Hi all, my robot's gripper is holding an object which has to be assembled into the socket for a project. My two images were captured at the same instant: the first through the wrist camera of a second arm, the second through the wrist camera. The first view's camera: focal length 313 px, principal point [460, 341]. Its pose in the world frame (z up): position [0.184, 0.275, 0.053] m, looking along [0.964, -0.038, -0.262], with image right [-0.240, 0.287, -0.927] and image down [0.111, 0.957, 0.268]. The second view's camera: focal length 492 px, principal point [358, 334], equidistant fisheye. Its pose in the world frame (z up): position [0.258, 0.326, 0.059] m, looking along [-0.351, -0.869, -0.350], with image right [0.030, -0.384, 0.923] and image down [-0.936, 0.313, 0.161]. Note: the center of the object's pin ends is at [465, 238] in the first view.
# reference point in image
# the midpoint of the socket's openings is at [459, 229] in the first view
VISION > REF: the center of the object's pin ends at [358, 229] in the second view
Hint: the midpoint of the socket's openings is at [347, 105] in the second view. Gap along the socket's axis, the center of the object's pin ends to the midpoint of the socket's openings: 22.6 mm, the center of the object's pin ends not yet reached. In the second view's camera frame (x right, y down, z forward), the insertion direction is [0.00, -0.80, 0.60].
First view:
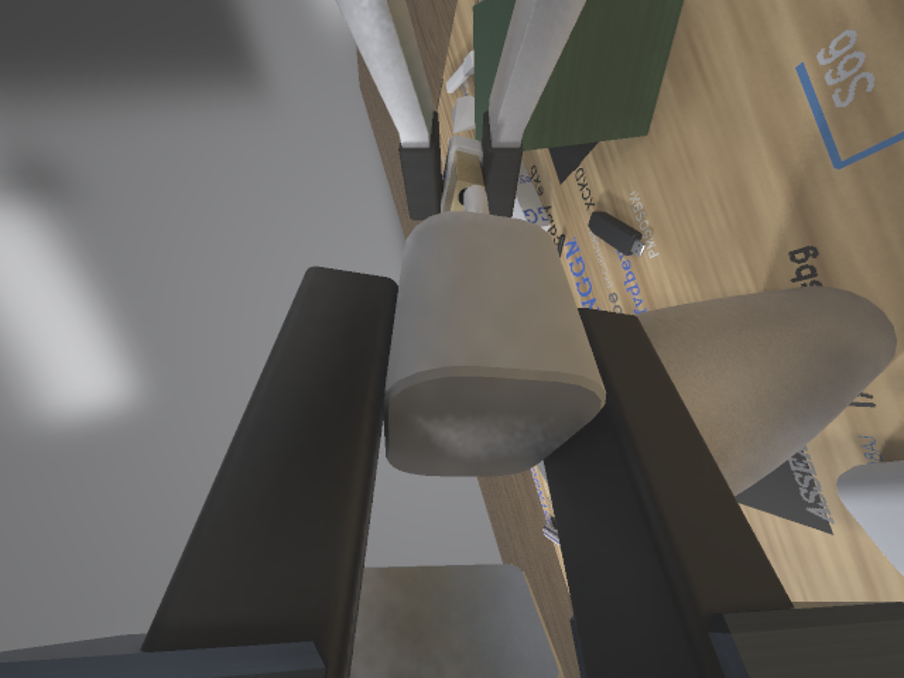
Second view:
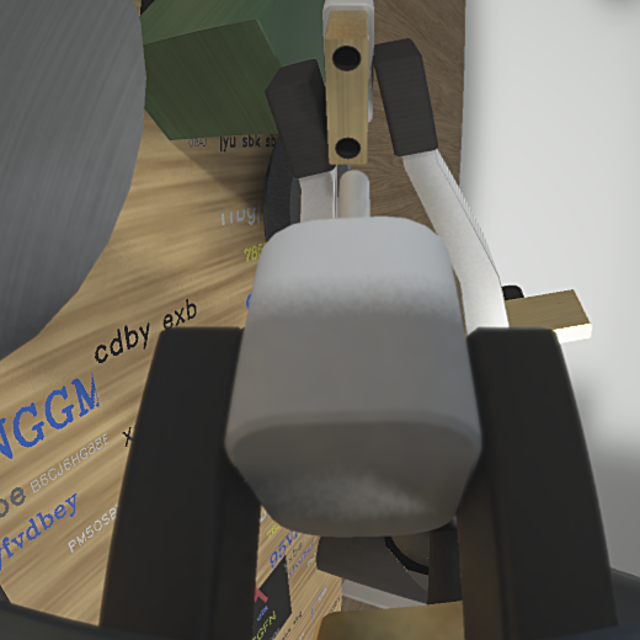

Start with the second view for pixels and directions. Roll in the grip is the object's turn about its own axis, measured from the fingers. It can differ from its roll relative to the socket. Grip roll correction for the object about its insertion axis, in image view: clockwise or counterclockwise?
clockwise
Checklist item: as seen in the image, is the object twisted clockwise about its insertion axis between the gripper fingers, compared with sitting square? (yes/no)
No
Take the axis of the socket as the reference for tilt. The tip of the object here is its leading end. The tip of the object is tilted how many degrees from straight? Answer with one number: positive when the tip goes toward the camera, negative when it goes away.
-2°
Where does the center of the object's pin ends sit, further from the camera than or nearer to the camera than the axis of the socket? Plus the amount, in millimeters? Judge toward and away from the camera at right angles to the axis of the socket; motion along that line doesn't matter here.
further, 11.2 mm
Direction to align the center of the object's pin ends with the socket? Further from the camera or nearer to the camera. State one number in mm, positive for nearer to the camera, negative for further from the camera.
11.2
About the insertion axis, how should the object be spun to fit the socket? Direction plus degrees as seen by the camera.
CW 4°
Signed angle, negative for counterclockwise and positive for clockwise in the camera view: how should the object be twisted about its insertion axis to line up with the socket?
4°
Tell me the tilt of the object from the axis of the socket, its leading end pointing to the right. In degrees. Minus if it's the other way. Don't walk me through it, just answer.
0
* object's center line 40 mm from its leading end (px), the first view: [476, 412]
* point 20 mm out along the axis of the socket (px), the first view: [462, 273]
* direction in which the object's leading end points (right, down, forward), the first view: [-0.03, -0.80, 0.60]
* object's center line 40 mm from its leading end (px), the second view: [358, 459]
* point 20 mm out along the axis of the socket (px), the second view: [344, 162]
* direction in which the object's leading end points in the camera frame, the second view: [0.00, -0.77, 0.63]
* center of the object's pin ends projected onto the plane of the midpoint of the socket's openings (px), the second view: [358, 155]
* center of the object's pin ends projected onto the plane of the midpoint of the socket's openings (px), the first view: [461, 189]
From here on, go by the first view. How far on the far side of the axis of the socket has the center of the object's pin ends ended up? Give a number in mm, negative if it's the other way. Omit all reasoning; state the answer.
-11.4
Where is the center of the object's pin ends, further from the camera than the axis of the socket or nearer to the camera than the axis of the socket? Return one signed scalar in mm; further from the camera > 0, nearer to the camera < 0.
-11.4
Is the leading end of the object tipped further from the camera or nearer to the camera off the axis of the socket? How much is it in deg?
nearer, 2 degrees
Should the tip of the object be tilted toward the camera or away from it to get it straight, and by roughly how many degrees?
Away from the camera, 2°
